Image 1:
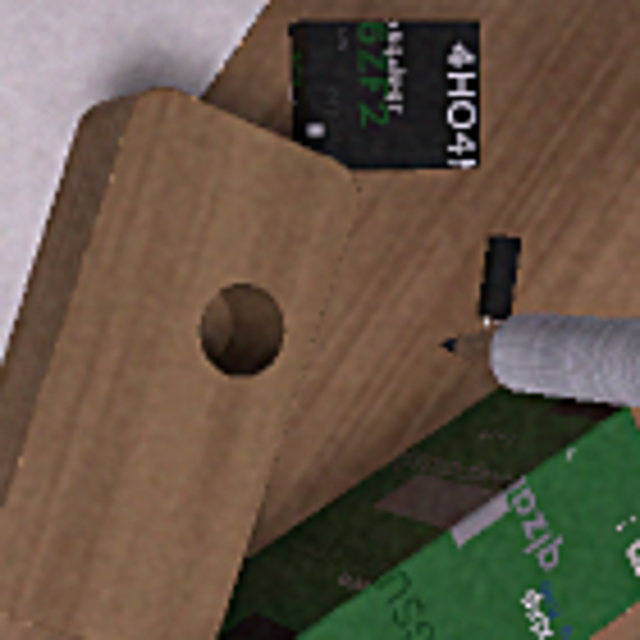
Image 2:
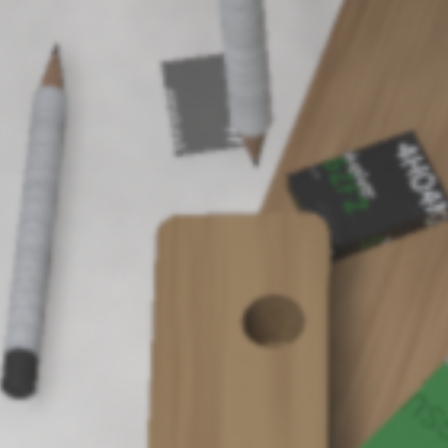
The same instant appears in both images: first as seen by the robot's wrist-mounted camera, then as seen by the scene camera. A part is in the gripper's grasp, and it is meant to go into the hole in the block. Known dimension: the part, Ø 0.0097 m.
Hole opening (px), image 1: [242, 331]
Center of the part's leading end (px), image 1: [444, 344]
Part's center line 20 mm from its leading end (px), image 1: [531, 352]
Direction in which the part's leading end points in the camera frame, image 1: [-0.41, -0.17, 0.90]
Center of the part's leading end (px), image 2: [256, 166]
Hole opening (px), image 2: [273, 321]
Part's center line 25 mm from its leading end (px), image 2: [250, 100]
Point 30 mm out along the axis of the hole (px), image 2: [267, 256]
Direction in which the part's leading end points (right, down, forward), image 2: [0.02, 0.42, 0.91]
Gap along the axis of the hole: 66.7 mm
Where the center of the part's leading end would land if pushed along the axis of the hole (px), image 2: [270, 318]
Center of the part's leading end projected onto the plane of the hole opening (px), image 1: [239, 325]
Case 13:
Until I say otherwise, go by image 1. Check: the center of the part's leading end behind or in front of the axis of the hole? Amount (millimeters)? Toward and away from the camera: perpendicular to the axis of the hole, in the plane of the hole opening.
0.6 mm in front
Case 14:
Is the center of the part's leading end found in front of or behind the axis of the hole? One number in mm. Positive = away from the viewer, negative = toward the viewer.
-0.6
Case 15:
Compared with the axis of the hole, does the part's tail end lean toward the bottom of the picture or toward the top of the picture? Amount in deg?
0°
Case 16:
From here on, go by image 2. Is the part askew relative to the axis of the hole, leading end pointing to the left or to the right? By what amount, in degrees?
0°
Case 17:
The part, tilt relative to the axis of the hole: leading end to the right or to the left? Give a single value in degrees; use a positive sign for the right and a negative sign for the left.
0
